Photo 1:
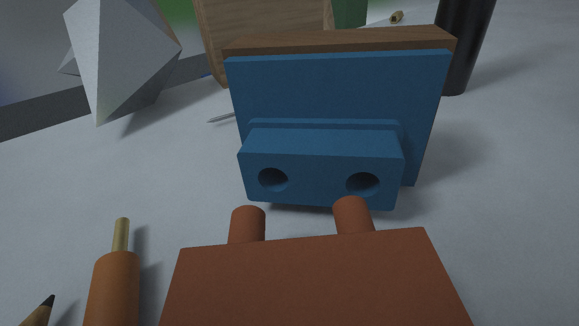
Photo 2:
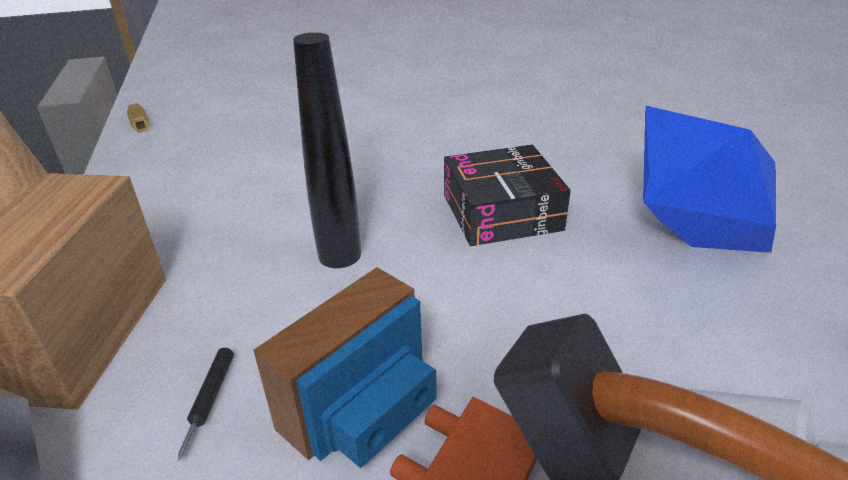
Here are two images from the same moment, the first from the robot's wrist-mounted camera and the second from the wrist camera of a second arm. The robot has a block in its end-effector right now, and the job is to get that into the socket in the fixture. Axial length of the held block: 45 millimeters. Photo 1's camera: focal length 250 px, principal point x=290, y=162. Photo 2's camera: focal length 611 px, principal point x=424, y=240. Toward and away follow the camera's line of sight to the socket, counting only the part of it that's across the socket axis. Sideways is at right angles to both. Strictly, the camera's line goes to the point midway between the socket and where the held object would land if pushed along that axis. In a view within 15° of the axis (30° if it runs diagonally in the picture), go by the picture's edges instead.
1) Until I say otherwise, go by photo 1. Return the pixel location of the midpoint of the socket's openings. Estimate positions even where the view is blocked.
x=316, y=182
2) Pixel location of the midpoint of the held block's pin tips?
x=298, y=209
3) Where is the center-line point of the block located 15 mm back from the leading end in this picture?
x=303, y=264
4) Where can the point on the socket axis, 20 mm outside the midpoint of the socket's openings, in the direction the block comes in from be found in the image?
x=308, y=239
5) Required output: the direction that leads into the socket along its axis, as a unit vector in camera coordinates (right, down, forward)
[0.17, -0.60, 0.78]
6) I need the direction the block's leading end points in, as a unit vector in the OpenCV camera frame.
[-0.05, -0.68, 0.73]
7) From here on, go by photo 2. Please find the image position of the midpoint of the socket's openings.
x=399, y=417
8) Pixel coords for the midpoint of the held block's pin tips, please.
x=412, y=438
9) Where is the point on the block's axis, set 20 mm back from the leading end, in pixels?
x=457, y=462
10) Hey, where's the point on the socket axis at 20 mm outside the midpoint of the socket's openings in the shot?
x=436, y=445
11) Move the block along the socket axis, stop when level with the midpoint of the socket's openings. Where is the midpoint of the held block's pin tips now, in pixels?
x=392, y=422
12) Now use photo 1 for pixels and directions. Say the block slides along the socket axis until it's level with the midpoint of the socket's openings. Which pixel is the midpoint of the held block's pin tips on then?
x=304, y=181
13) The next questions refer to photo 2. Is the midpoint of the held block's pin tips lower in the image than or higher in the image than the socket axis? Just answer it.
Lower
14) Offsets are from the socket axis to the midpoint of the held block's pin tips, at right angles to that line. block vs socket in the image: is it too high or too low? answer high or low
low
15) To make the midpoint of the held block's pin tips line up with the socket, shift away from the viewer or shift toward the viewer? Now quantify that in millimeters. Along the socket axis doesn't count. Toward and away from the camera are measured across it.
1.7 mm away
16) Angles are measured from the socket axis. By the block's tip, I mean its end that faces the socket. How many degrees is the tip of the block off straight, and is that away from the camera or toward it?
11.3°, toward the camera
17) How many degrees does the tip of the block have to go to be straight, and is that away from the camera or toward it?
11.3°, away from the camera
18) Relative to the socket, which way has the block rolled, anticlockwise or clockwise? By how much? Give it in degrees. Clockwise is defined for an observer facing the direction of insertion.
0.4° clockwise
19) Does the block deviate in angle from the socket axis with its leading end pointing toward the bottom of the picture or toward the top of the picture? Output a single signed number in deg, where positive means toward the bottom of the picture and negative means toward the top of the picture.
8.3
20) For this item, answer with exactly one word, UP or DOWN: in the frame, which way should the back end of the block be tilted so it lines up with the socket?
DOWN
